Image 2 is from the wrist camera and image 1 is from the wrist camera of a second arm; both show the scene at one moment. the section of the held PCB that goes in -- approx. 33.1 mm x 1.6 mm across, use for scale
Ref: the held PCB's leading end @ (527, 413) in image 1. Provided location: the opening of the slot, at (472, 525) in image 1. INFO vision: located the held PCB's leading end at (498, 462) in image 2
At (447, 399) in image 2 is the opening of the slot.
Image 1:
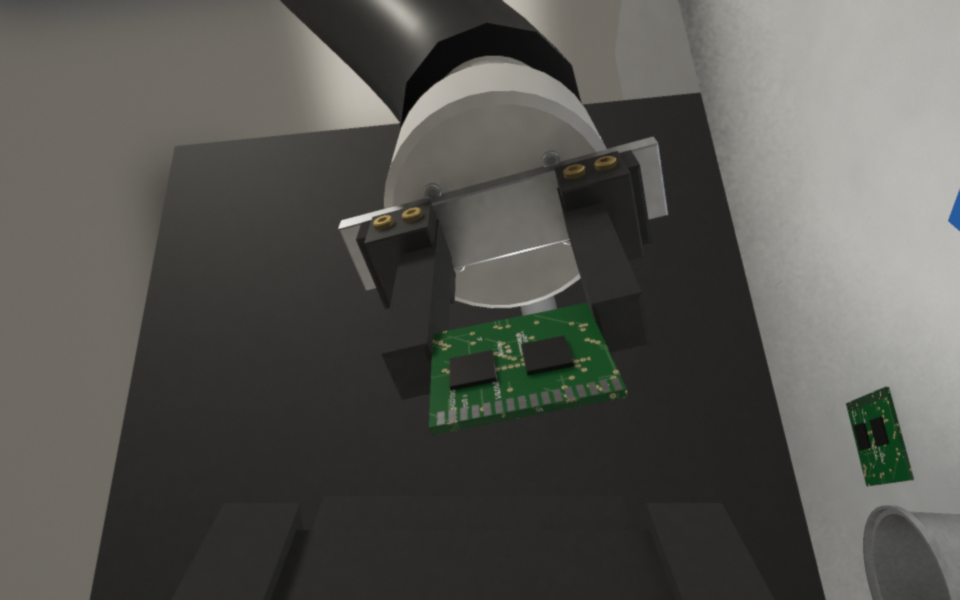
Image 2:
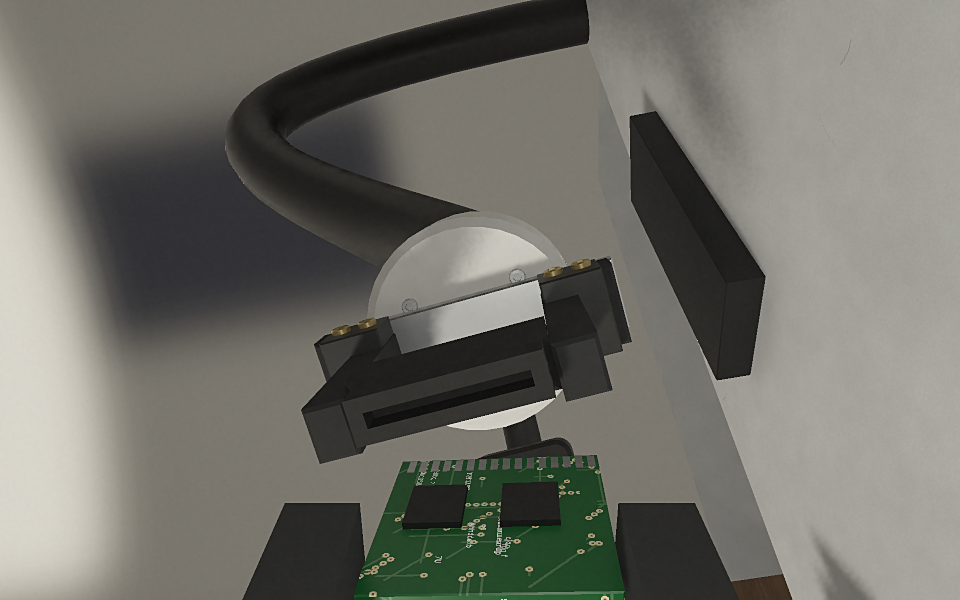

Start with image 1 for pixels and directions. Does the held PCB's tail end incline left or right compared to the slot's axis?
left

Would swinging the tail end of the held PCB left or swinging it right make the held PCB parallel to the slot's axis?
right

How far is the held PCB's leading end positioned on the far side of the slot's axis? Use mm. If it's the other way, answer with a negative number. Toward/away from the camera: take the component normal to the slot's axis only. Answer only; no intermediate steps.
-6.5

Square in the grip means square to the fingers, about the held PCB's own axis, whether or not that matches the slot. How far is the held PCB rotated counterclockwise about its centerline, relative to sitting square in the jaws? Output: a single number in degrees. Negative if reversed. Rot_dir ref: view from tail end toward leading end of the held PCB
4

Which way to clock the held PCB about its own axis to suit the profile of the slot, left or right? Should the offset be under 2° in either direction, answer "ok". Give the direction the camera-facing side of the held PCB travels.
right

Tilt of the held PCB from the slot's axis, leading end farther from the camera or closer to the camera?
farther

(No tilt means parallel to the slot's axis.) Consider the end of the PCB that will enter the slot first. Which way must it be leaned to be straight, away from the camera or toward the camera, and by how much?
Toward the camera, 4°
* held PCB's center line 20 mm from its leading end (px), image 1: (516, 353)
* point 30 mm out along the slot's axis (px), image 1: (472, 414)
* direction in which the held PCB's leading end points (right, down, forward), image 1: [0.04, 0.42, -0.91]
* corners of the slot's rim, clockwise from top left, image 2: (362, 413), (530, 369), (535, 386), (367, 429)
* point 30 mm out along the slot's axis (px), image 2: (427, 465)
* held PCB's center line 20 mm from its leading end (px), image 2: (492, 531)
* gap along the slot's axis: 18.6 mm
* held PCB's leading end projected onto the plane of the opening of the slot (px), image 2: (501, 422)
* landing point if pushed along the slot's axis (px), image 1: (538, 483)

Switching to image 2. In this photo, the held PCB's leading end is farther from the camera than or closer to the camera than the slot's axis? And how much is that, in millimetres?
2.4 mm farther
